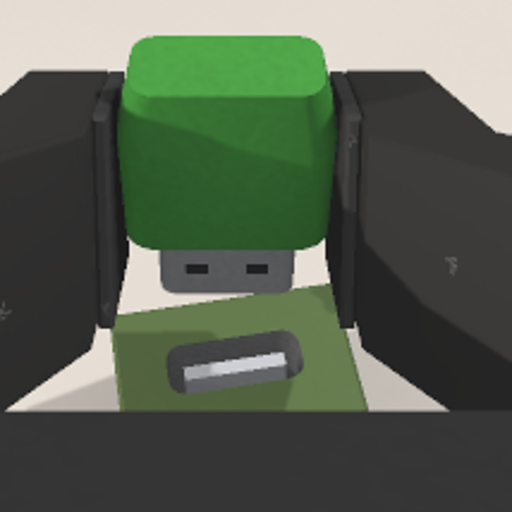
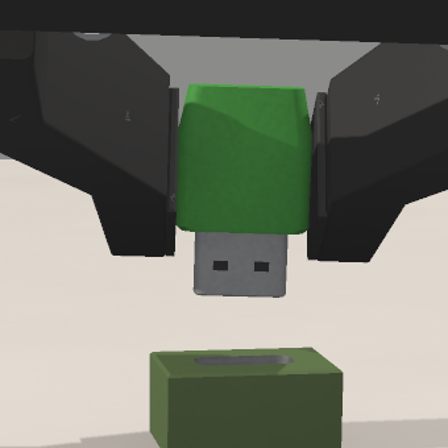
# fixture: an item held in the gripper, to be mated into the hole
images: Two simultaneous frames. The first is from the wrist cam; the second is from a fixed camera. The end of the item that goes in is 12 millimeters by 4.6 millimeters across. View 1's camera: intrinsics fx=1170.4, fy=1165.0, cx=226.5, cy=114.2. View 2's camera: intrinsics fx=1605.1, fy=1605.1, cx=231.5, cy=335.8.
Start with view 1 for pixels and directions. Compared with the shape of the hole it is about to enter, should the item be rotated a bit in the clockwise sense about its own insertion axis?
No
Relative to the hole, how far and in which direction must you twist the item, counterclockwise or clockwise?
Twist it 9.5° counterclockwise.
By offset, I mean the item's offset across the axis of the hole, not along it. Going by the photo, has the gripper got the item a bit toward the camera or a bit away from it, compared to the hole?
A bit away from the camera, 4.3 mm.
